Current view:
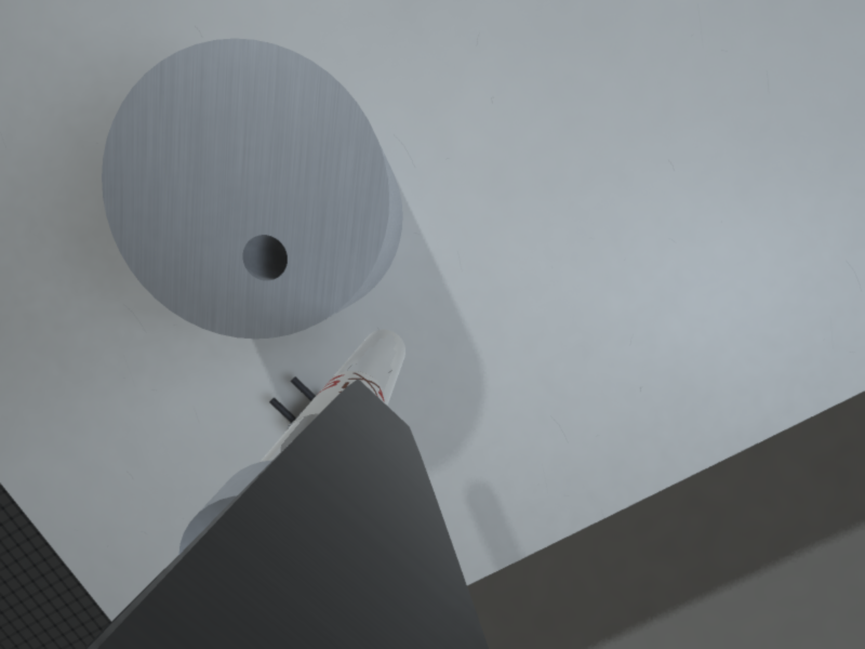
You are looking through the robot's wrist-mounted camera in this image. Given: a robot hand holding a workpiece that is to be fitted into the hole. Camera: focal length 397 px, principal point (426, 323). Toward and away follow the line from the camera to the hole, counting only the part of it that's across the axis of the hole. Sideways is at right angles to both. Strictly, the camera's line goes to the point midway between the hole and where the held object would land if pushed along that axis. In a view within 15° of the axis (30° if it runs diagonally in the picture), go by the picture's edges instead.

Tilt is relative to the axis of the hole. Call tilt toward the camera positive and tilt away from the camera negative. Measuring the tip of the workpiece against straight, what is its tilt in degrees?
+2°
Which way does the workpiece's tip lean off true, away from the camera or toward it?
Toward
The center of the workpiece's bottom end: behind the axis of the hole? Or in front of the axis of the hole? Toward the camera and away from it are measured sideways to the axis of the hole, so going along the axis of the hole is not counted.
In front
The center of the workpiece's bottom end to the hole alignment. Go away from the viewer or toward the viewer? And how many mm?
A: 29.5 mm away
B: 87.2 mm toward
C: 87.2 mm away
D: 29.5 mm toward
A
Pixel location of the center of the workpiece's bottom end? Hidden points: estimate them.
(384, 350)
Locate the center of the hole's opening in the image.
(265, 258)
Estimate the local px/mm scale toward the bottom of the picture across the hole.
2.5
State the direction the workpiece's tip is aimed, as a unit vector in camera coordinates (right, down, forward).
[0.04, -0.19, 0.98]
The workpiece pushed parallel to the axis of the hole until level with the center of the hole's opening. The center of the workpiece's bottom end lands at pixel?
(384, 349)
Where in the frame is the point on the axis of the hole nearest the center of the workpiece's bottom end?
(263, 258)
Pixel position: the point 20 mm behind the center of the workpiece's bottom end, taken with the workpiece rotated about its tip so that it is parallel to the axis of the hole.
(377, 362)
